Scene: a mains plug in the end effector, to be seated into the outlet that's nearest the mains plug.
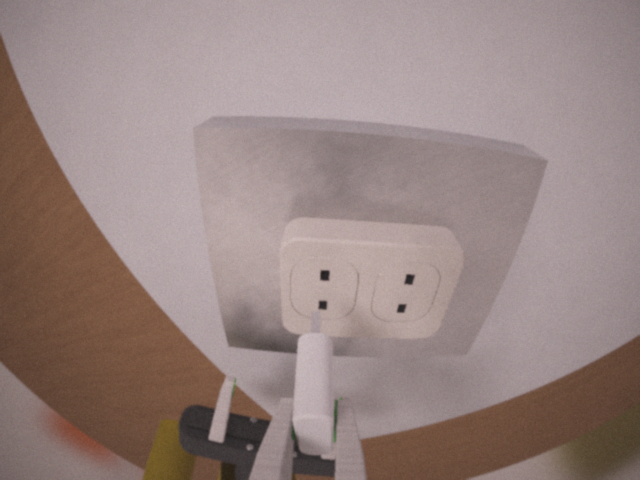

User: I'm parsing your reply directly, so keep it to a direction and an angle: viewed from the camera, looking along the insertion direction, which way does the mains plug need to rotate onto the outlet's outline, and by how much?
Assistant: clockwise 4°
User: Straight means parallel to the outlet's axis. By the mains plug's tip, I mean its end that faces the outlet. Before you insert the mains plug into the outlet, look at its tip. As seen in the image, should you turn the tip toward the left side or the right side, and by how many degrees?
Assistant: The right side, 2 degrees
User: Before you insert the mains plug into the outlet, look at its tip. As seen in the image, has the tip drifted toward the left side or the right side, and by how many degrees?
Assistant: The left side, 2 degrees
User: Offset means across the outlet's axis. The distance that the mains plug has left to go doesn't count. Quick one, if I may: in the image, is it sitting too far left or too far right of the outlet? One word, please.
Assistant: left
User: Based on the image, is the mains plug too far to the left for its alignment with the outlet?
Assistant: Yes
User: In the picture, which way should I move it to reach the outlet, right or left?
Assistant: right
